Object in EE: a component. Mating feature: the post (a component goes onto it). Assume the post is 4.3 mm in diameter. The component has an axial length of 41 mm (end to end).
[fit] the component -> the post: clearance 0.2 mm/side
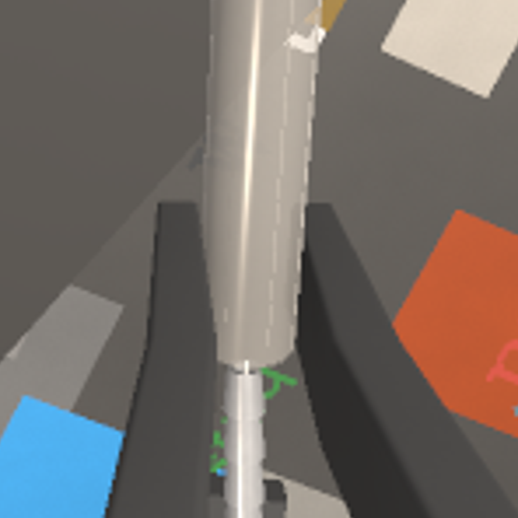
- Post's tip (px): (243, 366)
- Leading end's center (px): (245, 340)
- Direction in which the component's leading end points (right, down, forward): [0.00, 0.93, 0.37]
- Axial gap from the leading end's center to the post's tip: 3 mm
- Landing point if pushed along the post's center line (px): (245, 367)
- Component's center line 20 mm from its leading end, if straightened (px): (245, 150)
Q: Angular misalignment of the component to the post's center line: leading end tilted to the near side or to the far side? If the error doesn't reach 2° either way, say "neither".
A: Far side
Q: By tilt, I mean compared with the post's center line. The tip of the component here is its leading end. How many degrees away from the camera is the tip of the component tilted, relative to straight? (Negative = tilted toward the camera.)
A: 9°
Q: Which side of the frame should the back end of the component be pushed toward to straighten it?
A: Left
